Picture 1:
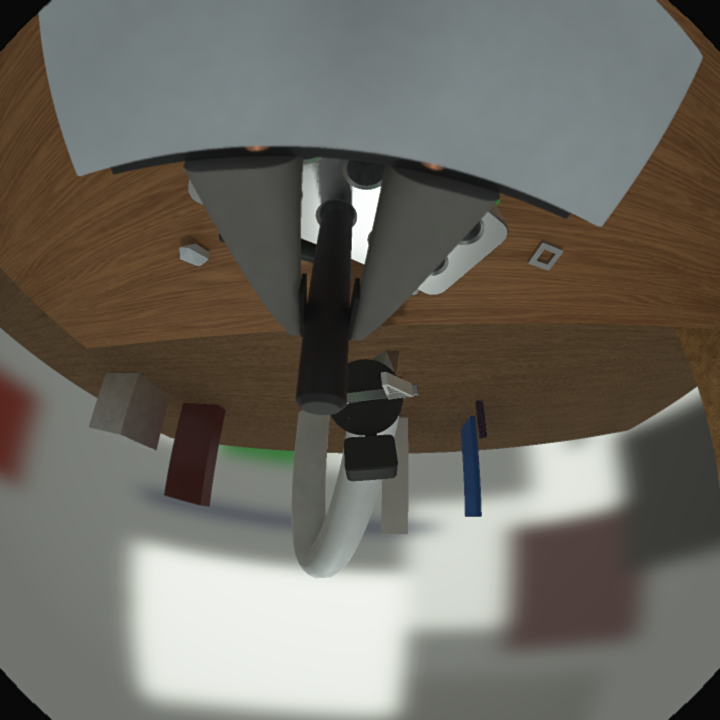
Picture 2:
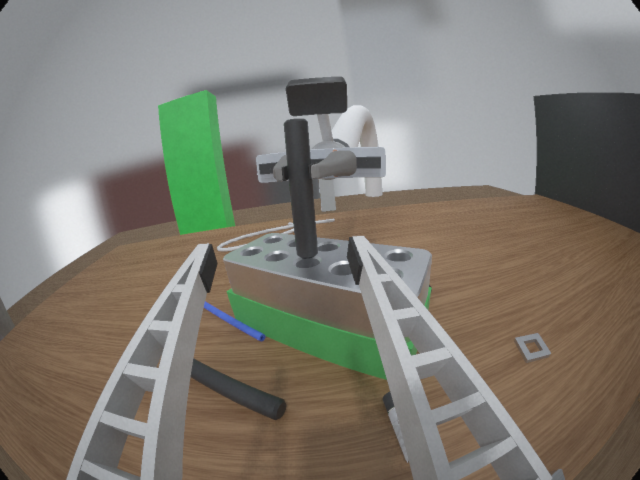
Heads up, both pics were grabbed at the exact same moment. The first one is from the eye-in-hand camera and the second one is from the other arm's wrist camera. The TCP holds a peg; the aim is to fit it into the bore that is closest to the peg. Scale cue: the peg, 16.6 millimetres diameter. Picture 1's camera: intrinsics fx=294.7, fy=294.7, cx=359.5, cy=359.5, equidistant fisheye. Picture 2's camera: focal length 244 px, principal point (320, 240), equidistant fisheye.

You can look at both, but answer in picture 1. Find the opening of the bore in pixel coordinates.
(336, 216)
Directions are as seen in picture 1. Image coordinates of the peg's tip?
(336, 220)
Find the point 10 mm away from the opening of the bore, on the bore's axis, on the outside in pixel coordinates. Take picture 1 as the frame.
(334, 226)
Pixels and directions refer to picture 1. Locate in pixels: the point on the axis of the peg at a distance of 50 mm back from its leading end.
(329, 289)
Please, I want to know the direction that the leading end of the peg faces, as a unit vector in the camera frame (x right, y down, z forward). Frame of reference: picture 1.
[0.01, -0.88, 0.48]
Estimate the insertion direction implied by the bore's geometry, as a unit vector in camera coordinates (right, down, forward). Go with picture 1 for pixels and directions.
[0.04, -0.87, 0.50]
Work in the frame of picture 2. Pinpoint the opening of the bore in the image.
(307, 261)
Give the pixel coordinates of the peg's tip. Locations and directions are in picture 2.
(307, 255)
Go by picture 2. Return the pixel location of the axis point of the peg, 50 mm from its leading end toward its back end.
(301, 190)
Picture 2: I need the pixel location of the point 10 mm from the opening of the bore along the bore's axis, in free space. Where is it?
(305, 249)
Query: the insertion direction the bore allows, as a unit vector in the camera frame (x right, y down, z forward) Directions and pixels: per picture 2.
[0.10, 0.93, 0.35]
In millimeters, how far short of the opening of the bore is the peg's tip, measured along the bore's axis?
5 mm
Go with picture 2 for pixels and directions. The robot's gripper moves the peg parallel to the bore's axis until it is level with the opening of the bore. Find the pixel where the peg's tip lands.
(308, 260)
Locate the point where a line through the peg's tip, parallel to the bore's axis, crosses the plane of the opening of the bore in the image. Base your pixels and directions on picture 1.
(337, 215)
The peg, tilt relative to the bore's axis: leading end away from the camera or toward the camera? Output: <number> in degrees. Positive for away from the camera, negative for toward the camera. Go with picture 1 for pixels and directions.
-0.5
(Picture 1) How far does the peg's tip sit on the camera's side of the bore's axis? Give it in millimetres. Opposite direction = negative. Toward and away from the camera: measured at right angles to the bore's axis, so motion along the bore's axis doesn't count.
1
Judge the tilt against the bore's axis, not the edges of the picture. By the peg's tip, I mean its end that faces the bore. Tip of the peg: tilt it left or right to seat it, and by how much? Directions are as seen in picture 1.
Right by 2.2°
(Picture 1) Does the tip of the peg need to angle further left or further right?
Further right
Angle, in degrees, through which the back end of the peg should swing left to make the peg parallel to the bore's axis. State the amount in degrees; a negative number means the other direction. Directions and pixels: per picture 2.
1.9
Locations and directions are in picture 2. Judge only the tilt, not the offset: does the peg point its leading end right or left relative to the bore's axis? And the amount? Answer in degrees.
left, 1.9 degrees
